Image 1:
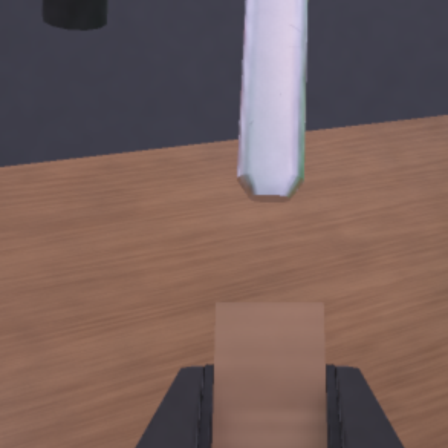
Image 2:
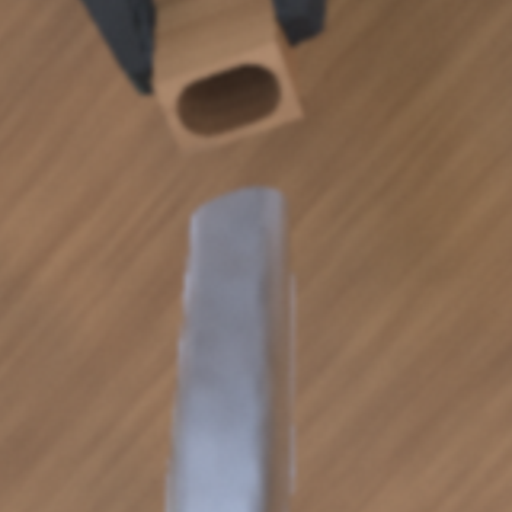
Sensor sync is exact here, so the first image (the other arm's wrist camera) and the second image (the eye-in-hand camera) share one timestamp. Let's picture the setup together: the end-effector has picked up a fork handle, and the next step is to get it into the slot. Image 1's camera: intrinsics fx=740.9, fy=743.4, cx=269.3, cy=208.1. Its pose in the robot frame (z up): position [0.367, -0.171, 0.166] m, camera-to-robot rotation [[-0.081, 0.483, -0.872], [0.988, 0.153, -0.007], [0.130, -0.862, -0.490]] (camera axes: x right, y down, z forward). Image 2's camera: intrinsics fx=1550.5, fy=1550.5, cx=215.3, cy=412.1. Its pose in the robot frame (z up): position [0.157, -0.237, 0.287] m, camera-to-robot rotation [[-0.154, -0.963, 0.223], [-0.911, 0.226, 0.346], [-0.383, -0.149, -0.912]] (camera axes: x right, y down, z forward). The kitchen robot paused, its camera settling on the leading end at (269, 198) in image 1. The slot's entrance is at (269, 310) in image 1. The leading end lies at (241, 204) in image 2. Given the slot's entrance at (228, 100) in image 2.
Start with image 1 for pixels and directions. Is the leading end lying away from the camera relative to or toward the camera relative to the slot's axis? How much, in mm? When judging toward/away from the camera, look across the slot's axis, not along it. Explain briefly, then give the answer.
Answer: Image 1: leading end at (269, 198), slot at (269, 310)
Image 2: leading end at (241, 204), slot at (228, 100)
Let g be the gap along the axis, d the offset away from image 1's camera, and s the offset to the right in image 1
s ≈ 0.0 mm
In image 1 it looks 22.6 mm out along the axis: 0.98 g - 0.22 d = 22.6
In image 2 it looks 14.2 mm out along the axis: 0.43 g + 0.85 d + 0.29 s = 14.2
Solving: g = 24.1 mm, d = 4.5 mm
Answer: 4.5 mm away
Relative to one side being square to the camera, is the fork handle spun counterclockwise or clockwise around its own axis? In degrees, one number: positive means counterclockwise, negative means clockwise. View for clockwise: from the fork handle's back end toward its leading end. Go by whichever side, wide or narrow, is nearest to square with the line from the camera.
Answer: -2
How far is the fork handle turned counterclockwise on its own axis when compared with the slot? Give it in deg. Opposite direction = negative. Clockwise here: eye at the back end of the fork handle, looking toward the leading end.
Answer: -2
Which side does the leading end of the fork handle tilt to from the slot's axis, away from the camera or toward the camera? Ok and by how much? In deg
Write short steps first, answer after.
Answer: Leading end at (269, 198)
30 mm back along its center line: (274, 69)
If it were straight, that would be at (269, 71)
The difference has a component of 1.9 px toward the camera
At about 2.4 px/mm, that's 1.9 / 2.4 = 0.8 mm
Its back end leans asin(0.8 / 30) = 2° that way, so its leading end points away from the camera
Answer: 2° away
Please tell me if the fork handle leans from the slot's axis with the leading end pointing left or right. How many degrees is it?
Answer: 2° left
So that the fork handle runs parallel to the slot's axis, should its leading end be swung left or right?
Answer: Right
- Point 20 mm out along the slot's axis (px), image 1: (269, 210)
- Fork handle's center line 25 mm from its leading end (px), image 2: (237, 299)
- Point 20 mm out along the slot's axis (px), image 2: (230, 163)
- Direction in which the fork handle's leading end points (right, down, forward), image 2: [0.03, -0.59, 0.81]
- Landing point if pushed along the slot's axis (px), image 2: (238, 125)
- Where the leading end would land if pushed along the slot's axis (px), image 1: (269, 315)
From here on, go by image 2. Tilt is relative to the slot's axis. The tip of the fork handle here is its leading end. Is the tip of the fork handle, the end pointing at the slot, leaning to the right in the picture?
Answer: Yes
